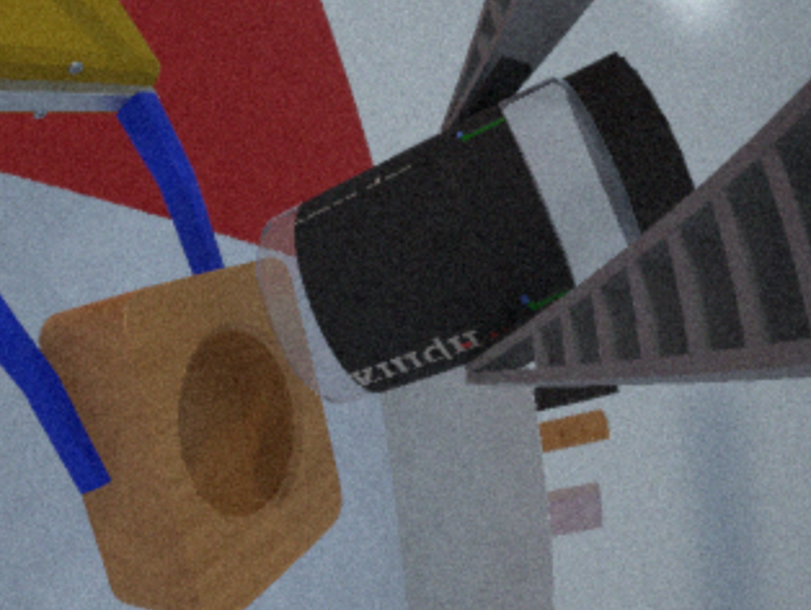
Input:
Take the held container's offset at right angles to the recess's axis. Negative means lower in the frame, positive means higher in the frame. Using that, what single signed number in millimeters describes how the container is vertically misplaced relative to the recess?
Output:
+24 mm
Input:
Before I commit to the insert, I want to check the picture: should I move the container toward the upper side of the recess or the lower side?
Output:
Move it toward the lower side in the picture.
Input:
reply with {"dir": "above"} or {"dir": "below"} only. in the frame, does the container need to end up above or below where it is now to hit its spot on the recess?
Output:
{"dir": "below"}
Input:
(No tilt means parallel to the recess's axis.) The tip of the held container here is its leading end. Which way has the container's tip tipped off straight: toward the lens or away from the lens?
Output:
Toward the lens, by 3.8°.
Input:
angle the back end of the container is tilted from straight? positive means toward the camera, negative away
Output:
-3.8°
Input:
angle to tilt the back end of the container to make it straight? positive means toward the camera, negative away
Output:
+3.8°
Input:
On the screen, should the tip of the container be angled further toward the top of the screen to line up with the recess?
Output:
Yes
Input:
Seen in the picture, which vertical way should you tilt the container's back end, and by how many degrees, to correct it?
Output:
Down, 9.5°
